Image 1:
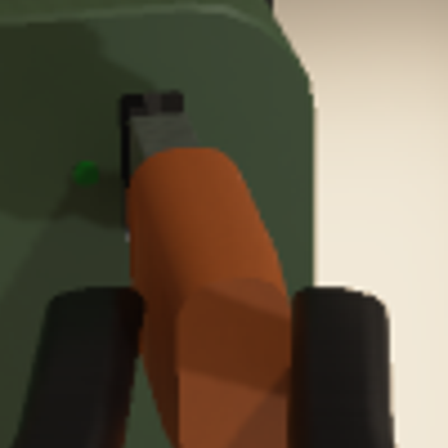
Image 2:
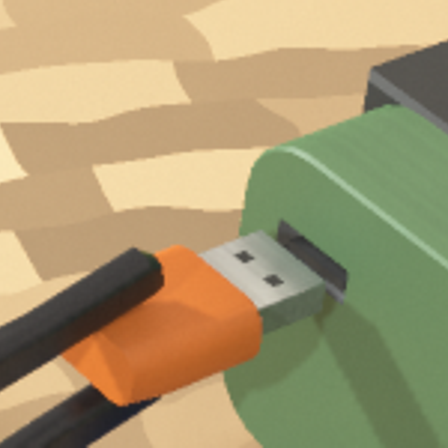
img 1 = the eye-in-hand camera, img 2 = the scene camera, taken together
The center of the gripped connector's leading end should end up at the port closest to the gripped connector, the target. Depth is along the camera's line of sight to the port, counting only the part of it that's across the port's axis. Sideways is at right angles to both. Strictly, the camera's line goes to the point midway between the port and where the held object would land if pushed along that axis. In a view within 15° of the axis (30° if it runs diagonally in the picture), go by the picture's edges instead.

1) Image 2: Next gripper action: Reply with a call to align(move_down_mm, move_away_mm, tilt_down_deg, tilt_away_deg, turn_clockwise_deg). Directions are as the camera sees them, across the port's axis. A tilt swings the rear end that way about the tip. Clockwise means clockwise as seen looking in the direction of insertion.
align(-0.1, 0.1, 0, 0, 0)
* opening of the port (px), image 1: [153, 166]
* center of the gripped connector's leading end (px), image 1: [160, 185]
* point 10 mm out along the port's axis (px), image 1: [174, 221]
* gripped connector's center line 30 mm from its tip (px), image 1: [231, 375]
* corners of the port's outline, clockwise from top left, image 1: [118, 95], [182, 89], [187, 235], [124, 241]
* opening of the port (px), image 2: [311, 261]
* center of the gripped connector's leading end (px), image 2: [291, 269]
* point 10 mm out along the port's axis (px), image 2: [248, 286]
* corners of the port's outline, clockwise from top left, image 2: [279, 217], [348, 272], [342, 306], [274, 250]
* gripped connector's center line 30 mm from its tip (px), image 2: [98, 347]
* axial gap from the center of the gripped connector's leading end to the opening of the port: 3.3 mm
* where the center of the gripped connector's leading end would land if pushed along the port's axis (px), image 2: [312, 261]
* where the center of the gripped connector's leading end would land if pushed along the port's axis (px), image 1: [153, 168]
